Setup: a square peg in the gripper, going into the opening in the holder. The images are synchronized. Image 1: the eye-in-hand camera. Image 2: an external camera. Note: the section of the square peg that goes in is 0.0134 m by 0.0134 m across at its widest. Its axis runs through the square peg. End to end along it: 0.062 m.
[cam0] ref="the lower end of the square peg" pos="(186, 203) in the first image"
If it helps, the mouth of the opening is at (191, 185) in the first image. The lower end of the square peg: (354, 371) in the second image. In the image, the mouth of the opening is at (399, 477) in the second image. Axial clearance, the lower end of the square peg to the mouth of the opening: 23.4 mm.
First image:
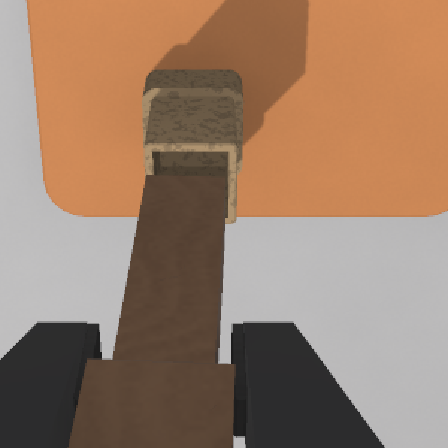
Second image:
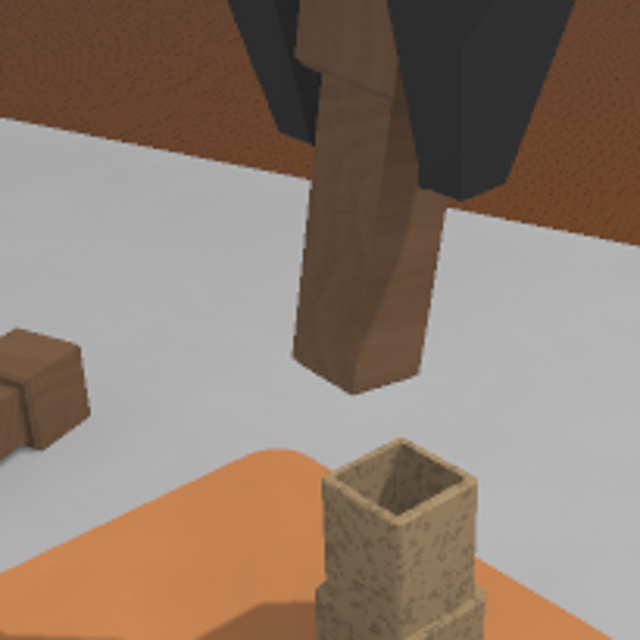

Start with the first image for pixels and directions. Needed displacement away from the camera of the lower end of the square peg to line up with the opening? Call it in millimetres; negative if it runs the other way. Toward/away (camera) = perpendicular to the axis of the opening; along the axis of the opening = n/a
9.2
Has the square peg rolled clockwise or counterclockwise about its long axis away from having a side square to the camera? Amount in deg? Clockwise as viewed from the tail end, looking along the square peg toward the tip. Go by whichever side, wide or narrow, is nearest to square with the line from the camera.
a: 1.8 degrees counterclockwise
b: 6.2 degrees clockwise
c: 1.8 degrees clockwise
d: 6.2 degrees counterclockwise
d
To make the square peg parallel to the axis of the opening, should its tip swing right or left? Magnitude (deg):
Left, 2.5 degrees
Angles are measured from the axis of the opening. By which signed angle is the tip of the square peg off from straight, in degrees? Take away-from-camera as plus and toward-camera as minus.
-8.5°
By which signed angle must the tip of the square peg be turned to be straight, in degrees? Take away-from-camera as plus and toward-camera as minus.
+8.5°
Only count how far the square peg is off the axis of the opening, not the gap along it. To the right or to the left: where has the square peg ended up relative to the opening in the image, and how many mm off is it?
To the left, 0.7 mm
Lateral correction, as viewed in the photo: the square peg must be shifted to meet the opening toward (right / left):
Right
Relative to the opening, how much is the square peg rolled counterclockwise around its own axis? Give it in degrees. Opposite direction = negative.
0.0
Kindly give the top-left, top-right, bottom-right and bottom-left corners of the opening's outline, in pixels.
(152, 151), (229, 151), (228, 217), (154, 217)
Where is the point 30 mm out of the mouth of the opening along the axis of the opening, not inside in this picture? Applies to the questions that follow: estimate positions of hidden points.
(188, 269)
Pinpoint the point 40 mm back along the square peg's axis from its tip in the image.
(166, 386)
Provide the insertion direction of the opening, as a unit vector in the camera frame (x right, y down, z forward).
[0.00, -0.44, 0.90]
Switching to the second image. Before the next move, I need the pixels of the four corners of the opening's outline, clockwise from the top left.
(332, 477), (401, 442), (466, 478), (397, 516)
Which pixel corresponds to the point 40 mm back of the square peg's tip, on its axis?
(391, 100)
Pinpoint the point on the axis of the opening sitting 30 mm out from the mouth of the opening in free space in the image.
(399, 310)
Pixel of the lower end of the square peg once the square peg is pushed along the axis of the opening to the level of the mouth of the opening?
(358, 500)
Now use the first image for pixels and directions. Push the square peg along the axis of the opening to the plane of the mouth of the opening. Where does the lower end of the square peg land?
(189, 144)
